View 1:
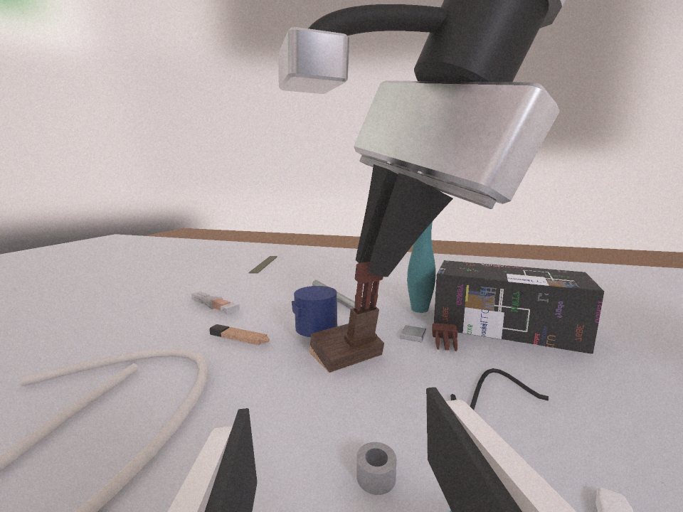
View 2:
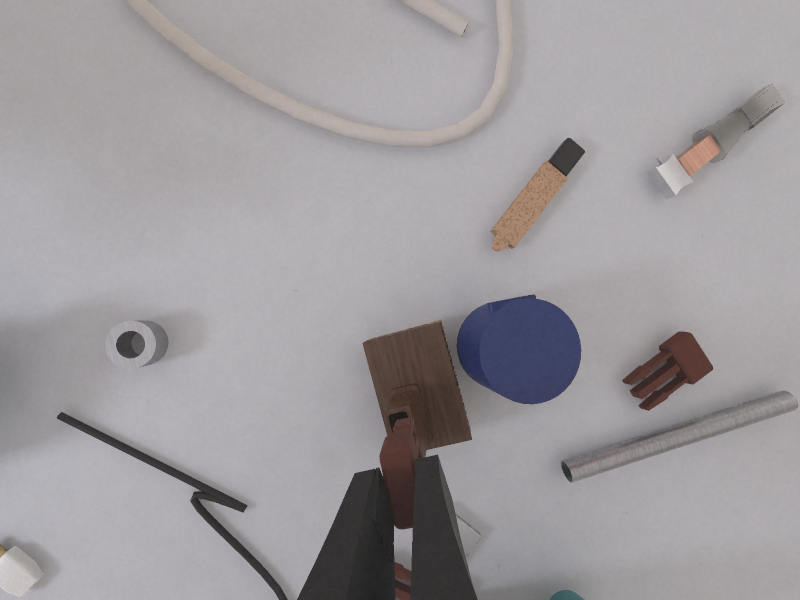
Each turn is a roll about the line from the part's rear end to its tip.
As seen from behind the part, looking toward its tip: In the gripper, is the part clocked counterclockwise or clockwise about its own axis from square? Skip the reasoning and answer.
Clockwise

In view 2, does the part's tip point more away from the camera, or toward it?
Away

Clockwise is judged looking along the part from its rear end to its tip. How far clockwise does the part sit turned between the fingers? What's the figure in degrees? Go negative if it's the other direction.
+3.1
